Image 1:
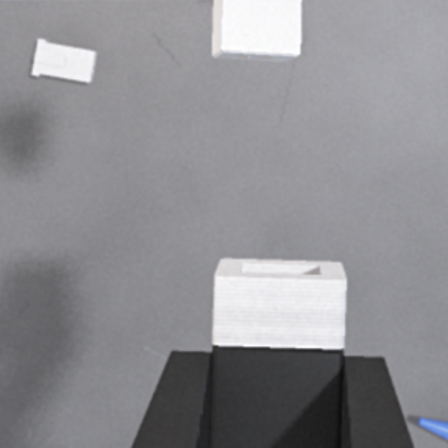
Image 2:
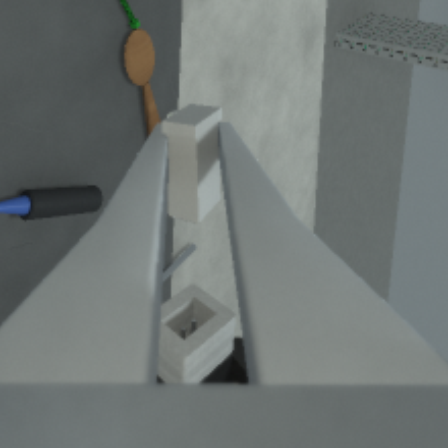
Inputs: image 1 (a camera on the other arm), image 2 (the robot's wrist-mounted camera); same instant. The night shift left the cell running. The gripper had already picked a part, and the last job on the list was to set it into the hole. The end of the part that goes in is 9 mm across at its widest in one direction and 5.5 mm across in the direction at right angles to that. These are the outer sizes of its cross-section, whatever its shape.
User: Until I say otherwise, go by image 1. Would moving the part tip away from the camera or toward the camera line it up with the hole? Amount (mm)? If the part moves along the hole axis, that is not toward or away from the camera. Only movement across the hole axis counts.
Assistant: away, 3 mm
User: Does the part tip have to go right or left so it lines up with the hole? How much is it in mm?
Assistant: right, 4 mm
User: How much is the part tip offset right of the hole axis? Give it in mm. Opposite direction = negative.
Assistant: -4
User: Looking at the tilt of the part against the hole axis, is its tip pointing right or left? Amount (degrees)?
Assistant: right, 1°
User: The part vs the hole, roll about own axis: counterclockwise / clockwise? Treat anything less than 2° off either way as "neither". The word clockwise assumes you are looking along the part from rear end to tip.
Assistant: counterclockwise
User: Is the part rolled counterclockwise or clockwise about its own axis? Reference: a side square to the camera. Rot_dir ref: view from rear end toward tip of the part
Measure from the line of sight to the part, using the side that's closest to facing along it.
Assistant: counterclockwise
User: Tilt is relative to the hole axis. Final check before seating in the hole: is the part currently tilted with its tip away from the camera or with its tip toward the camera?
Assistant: It is tilted with its tip 6° toward the camera.
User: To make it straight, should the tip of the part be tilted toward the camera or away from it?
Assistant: The tip should be tilted 6° away from the camera.
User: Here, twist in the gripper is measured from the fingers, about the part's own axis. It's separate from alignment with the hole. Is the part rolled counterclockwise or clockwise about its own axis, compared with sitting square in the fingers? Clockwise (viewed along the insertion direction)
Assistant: clockwise
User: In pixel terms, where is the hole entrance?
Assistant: (281, 268)
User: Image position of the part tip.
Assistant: (255, 57)
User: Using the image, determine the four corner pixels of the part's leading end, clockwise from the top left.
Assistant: (211, 58), (221, 51), (299, 56), (286, 62)
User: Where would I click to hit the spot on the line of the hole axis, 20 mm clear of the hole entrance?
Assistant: (287, 98)
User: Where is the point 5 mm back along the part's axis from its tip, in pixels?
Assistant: (256, 14)
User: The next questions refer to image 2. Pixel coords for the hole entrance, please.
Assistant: (189, 317)
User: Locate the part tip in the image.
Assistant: (195, 208)
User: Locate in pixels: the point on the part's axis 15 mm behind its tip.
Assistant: (193, 123)
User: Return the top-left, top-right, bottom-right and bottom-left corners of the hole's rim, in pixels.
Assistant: (160, 320), (194, 296), (217, 313), (183, 340)
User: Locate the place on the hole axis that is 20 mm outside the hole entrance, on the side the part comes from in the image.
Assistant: (196, 218)
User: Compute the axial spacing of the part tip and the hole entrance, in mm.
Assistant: 25 mm
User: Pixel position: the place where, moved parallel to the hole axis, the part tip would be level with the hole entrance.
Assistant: (186, 336)
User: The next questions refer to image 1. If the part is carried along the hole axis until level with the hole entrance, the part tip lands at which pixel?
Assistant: (247, 272)
